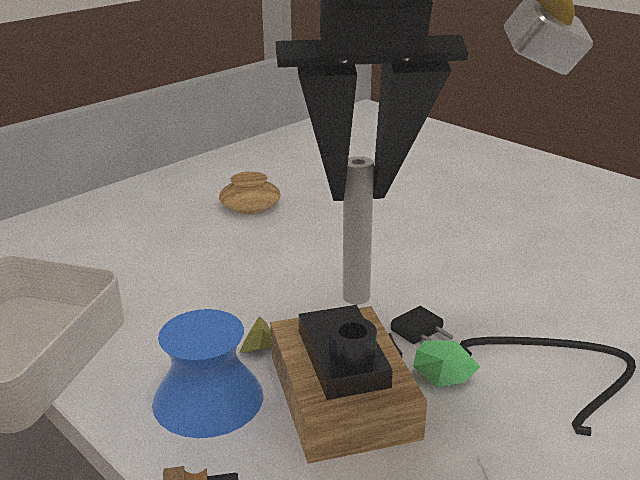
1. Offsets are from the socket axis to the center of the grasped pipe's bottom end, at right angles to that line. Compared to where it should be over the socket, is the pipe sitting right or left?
right
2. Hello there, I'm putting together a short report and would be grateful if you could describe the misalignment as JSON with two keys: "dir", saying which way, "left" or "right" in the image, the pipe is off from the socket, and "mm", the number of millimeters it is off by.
{"dir": "right", "mm": 2.1}
